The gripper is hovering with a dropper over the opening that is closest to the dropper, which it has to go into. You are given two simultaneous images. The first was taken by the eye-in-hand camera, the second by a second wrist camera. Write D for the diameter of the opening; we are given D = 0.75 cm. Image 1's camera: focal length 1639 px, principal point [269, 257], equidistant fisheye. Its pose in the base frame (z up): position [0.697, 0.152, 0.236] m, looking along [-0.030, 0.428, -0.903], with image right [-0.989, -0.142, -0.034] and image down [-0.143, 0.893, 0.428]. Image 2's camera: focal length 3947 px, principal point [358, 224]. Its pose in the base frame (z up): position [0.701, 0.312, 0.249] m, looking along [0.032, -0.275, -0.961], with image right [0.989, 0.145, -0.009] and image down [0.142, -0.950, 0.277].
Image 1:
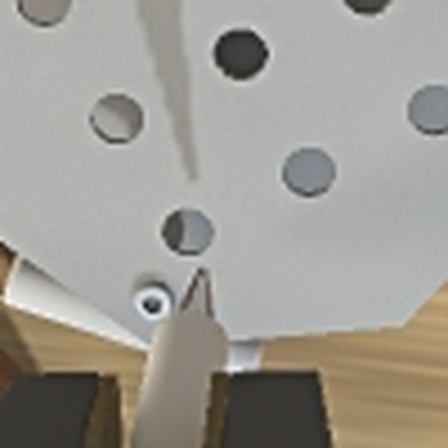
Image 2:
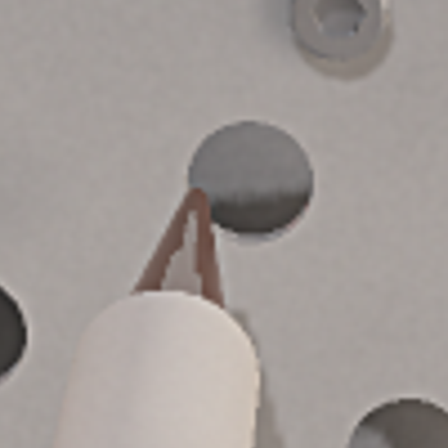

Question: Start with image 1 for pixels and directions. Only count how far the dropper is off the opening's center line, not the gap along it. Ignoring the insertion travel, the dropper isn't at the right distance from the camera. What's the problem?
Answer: It's too far from the camera.
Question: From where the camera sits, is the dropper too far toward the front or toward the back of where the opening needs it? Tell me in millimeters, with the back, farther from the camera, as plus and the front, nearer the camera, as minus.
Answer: +1.0 mm
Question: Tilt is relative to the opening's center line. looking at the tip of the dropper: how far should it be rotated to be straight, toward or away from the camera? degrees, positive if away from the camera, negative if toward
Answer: -5°
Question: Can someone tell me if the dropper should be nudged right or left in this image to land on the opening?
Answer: It should be nudged left.
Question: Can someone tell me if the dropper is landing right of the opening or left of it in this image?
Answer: It's landing right of it.
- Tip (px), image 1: [202, 270]
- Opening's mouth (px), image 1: [188, 232]
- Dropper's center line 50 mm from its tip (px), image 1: [175, 437]
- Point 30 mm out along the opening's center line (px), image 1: [169, 332]
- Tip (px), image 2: [196, 199]
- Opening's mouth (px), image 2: [250, 183]
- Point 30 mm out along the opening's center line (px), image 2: [229, 339]
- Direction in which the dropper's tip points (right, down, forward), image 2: [0.02, -0.35, 0.94]
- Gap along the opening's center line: 9.0 mm
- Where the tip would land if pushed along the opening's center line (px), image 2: [203, 157]
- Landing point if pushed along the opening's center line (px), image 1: [207, 242]
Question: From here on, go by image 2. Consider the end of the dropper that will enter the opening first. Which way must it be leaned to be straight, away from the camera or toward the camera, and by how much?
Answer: Away from the camera, 5°
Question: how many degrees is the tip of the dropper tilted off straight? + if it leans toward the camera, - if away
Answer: +5°
